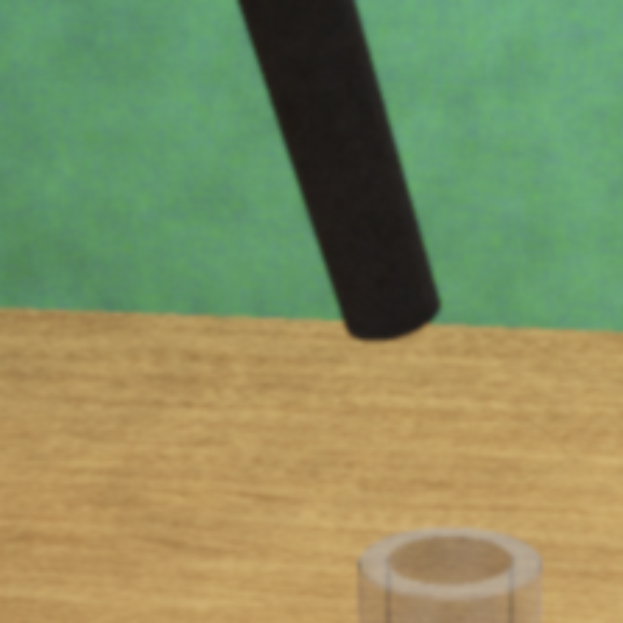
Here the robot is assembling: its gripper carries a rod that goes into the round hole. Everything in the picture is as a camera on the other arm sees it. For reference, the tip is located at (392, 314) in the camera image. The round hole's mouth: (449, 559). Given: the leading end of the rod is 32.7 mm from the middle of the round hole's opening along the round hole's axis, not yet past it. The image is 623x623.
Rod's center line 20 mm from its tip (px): (353, 185)
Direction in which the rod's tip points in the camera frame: [0.23, 0.84, 0.49]
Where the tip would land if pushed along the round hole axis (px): (394, 541)
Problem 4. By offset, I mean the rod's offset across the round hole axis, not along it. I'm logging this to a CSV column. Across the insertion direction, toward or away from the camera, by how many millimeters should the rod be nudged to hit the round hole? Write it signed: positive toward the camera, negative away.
7
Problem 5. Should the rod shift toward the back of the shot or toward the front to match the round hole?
Toward the front
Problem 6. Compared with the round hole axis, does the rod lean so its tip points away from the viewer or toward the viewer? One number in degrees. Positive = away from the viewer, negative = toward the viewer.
19.7
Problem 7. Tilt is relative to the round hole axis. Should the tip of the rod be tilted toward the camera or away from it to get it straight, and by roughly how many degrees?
Toward the camera, 19.7°
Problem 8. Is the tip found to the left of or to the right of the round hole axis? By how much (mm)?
8 mm left
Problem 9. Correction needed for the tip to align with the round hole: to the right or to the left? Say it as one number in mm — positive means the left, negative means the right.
-8
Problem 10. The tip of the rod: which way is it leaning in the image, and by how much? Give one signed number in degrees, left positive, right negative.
-13.9°
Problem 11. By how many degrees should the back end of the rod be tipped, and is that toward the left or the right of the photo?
13.9°, toward the right.
